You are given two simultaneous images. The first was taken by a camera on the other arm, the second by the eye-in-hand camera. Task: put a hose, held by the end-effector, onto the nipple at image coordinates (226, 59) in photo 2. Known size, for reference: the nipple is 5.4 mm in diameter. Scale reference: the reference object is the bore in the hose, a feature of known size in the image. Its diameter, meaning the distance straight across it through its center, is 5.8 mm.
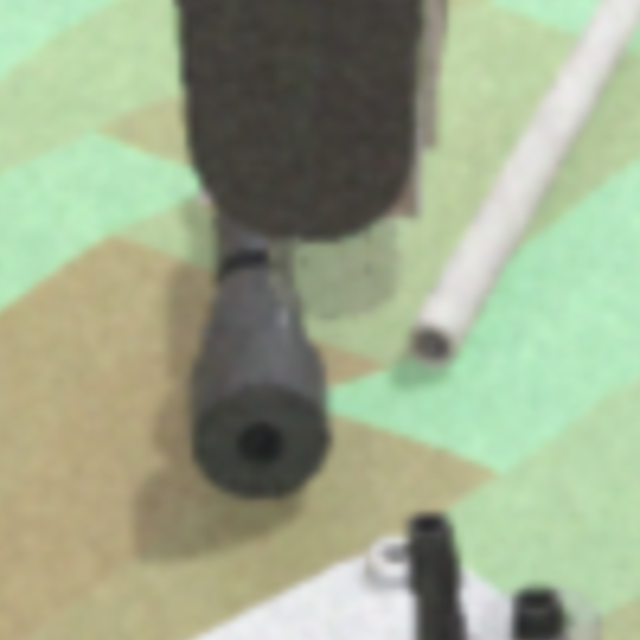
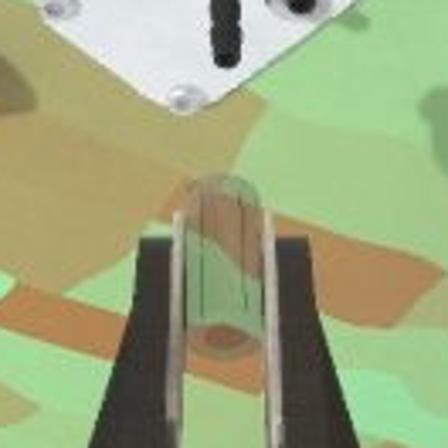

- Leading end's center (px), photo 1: (338, 287)
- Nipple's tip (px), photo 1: (428, 524)
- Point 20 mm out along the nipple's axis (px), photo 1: (408, 336)
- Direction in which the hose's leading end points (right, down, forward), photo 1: [0.05, 0.78, 0.63]
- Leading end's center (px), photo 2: (221, 198)
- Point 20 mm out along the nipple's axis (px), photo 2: (230, 148)
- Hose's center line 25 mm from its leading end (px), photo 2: (225, 337)
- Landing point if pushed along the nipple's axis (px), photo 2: (218, 87)
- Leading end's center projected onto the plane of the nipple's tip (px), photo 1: (366, 515)
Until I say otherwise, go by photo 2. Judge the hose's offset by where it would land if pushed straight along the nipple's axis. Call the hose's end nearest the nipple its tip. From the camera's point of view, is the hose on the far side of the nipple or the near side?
The far side
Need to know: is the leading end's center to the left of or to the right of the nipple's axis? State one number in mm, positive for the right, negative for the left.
-1
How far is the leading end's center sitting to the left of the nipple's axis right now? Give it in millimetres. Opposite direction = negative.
1
